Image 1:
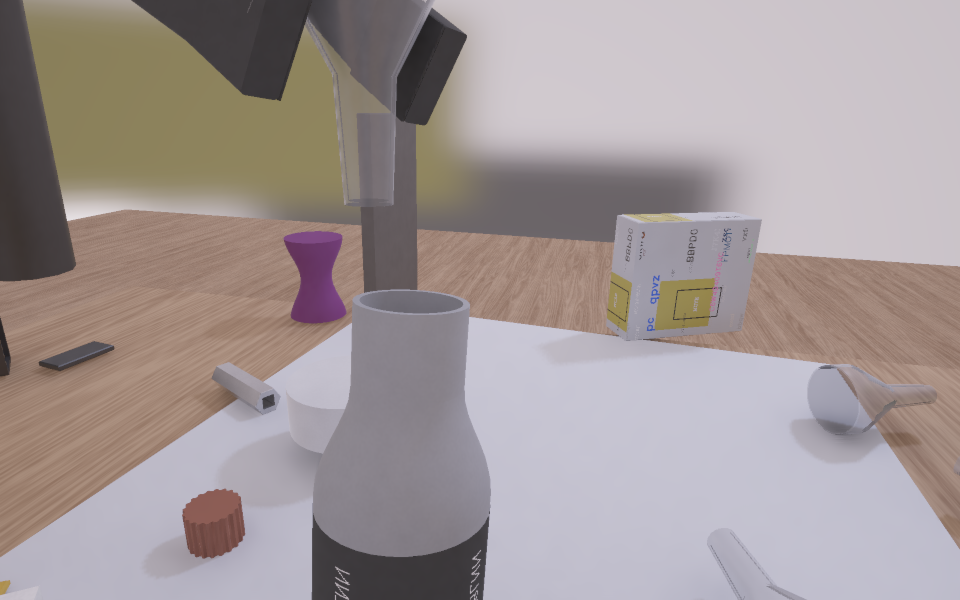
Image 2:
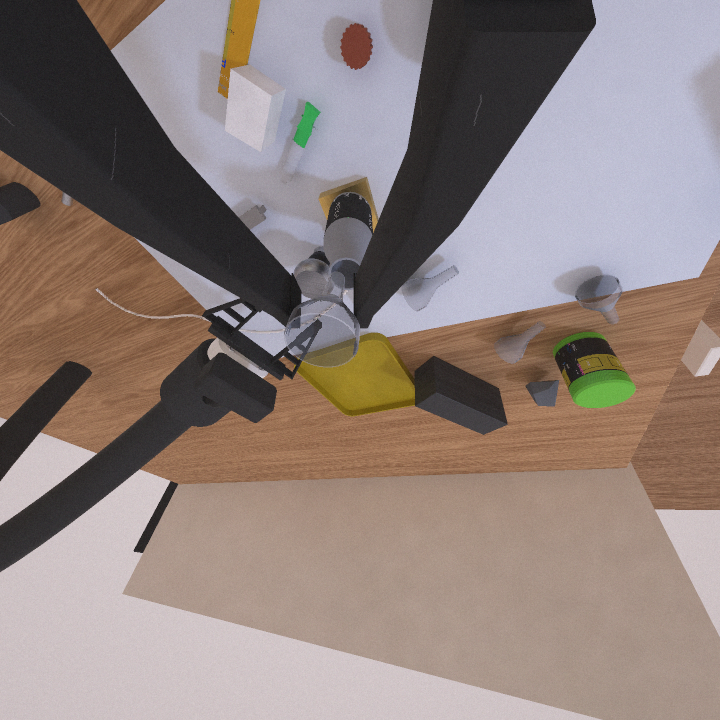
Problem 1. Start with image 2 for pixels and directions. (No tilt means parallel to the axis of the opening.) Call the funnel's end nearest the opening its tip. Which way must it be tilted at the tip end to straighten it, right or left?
left

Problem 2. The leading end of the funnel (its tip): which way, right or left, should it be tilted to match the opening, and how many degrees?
Left, 4°

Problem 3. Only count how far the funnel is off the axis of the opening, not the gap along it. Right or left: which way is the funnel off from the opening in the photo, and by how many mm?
Left, 5.9 mm

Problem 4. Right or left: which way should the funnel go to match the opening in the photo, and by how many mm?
Right, 5.9 mm

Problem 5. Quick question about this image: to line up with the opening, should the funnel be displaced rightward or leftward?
It should be displaced rightward.

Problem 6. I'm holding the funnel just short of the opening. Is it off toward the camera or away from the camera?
It's off toward the camera.

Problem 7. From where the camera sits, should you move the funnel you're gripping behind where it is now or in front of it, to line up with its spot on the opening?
Behind
